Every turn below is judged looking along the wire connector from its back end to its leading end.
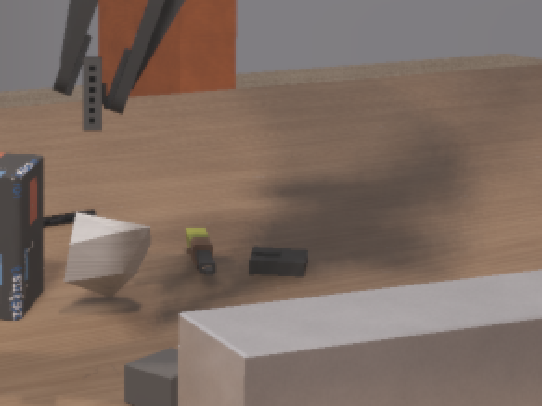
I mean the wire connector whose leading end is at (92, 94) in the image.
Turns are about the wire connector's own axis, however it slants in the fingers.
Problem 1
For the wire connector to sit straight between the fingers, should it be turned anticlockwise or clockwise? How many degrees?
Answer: 20° anticlockwise
